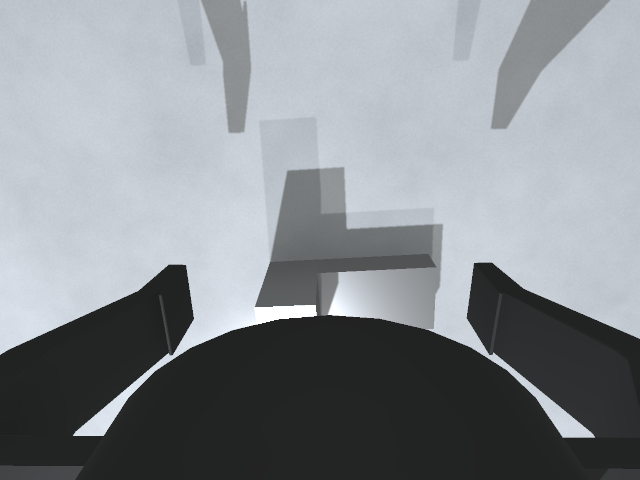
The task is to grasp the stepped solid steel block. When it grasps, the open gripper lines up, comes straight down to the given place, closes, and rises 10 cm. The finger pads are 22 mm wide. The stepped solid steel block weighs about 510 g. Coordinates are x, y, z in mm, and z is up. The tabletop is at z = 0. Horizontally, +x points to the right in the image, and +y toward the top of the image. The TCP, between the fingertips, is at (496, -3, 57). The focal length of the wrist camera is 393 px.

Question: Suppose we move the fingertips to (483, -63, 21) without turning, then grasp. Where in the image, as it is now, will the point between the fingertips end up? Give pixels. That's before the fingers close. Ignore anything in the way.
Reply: (301, 364)

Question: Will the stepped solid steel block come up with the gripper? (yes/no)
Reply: no
